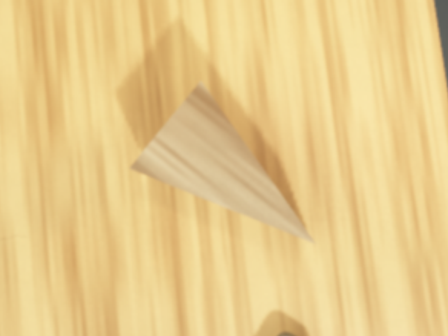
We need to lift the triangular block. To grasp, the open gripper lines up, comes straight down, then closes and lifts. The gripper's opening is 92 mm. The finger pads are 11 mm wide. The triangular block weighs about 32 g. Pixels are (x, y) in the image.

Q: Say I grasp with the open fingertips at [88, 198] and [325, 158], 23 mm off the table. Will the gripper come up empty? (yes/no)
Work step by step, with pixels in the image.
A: Way in: clear.
The fingers overlap it by 15 mm from their tips.
Width at the pads: 49 mm
Once gripped, the pads press on it about 15° from head-on.
Weight: about 32 g
Center of mass: [220, 167], 5 mm horizontally from the middle of where it's gripped
The pads can hold that.
Answer: no
